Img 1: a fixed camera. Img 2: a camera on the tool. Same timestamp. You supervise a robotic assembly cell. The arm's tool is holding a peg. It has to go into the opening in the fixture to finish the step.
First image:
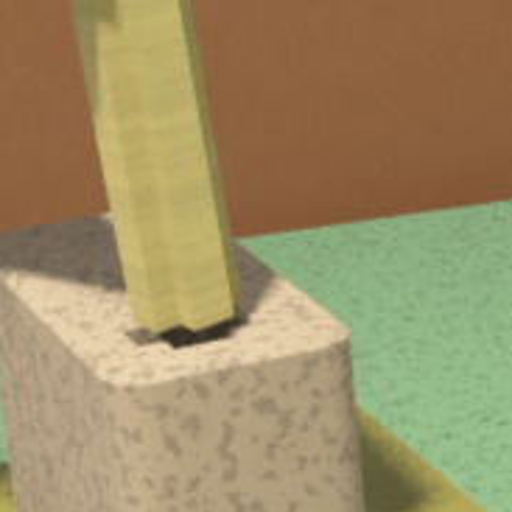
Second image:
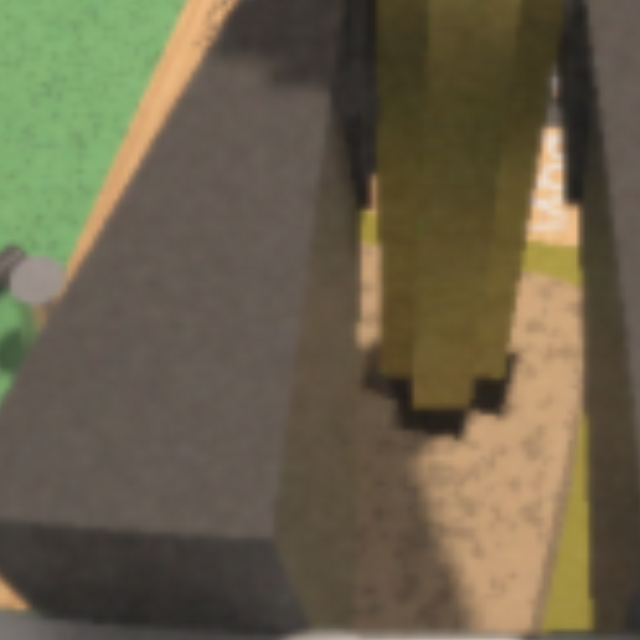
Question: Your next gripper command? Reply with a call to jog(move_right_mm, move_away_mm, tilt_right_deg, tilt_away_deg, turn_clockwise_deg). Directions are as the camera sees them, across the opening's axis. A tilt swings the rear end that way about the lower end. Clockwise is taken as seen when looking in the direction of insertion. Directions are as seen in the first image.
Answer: jog(-0.4, 1.0, 4, 1, 12)

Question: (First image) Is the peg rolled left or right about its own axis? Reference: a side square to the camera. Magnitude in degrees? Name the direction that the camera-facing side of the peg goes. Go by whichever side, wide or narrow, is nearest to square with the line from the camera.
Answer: 28° right
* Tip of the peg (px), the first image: (188, 311)
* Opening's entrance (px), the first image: (186, 324)
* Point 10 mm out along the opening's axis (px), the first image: (176, 238)
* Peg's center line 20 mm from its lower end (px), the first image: (155, 137)
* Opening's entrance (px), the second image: (440, 370)
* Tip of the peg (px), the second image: (441, 351)
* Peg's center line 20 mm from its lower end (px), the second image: (450, 243)
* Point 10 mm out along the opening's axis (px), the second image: (436, 320)
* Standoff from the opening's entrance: 1.8 mm
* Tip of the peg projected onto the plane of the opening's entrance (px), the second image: (442, 360)
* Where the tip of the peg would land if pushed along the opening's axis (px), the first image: (189, 327)

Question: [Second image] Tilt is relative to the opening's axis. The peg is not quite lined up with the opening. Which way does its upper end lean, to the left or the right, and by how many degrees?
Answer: To the right, 4°
